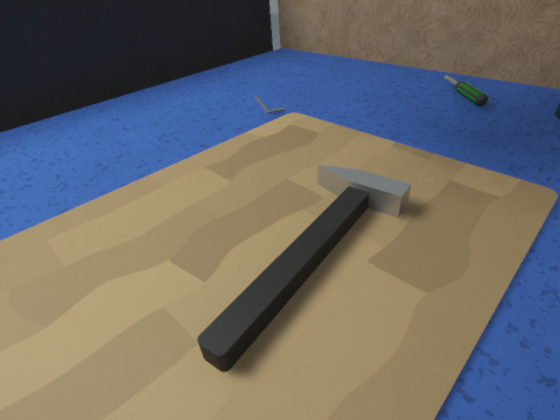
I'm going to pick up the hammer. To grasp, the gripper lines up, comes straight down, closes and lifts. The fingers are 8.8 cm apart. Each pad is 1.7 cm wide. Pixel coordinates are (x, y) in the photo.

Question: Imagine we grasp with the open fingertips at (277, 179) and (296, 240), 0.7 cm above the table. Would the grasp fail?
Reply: Yes.
